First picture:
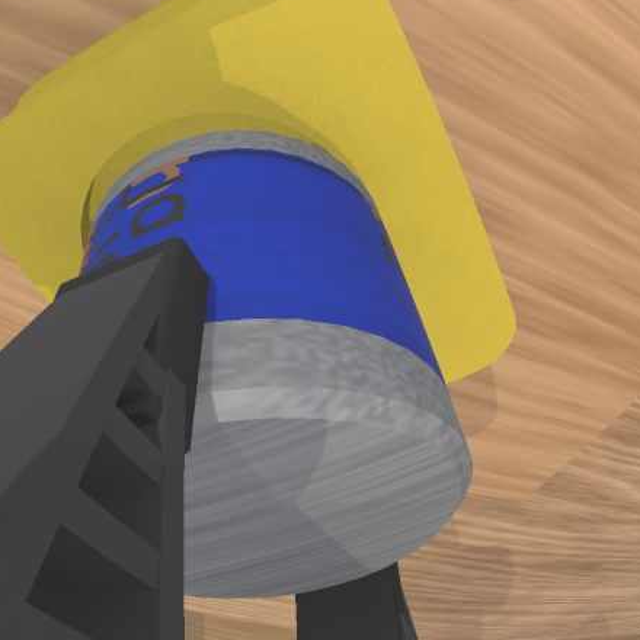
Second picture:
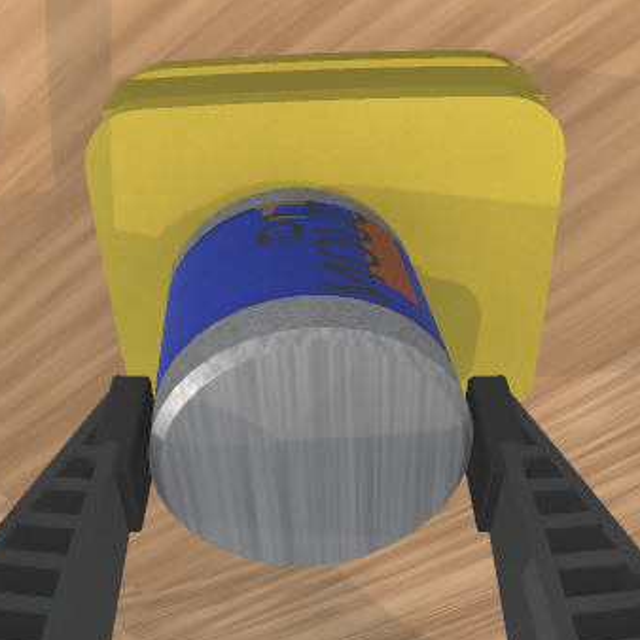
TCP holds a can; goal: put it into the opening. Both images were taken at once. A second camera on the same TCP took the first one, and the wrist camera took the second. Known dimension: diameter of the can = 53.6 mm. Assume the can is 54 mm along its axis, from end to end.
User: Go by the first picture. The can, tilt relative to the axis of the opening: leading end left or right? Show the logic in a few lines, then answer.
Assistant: Leading end at [237, 257]
50 mm back along its center line: [255, 507]
If it were straight, that would be at [223, 496]
The difference has a component of 34.1 px right
At about 8.24 px/mm, that's 34.1 / 8.24 = 4.1 mm
Its rear end leans asin(4.1 / 50) = 5° that way, so its leading end points left
=> left
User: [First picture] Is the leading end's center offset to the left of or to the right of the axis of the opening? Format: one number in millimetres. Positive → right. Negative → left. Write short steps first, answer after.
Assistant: Leading end at [237, 257], opening at [223, 249]
Gap along the axis ≈ 4.2 mm
Pushed straight in, it lands at [237, 243]
Its miss has a component of 13.6 px right
Scale that way ≈ 5.3 px/mm
Offset = 13.6 / 5.3 = 2.6 mm
=> 2.6
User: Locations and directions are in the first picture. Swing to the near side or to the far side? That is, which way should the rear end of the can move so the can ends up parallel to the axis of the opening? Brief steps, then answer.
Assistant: If it were straight, the can would be seen about 36° from end-on
It's seen about 39° from end-on
Its rear end leans 39 - 36 = 3° to the far side, so its leading end points to the near side
=> near side
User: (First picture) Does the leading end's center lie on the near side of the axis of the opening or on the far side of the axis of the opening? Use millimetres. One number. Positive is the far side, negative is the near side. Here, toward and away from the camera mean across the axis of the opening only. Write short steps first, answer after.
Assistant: The first picture: leading end at [237, 257], opening at [223, 249]
The second picture: leading end at [292, 297], opening at [292, 297]
Let g be the gap along the axis, d the offset away from the first picture's camera, and s the offset to the right in the first picture
s ≈ 2.6 mm
In the first picture it looks 1.1 mm out along the axis: 0.58 g + 0.82 d - 0.02 s = 1.1
In the second picture it looks -0.1 mm across the axis (right is positive): 0.87 d + 0.49 s = -0.1
Solving: g = 4.2 mm, d = -1.6 mm
=> -1.6
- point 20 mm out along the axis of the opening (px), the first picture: [216, 319]
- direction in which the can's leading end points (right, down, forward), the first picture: [-0.09, -0.54, 0.83]
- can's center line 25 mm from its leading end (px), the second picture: [300, 365]
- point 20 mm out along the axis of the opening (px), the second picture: [290, 353]
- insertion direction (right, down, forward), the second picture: [0.00, -0.50, 0.87]
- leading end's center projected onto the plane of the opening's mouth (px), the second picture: [292, 286]
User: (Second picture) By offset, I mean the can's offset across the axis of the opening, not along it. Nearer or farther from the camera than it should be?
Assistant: nearer
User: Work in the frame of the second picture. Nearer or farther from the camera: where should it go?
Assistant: farther
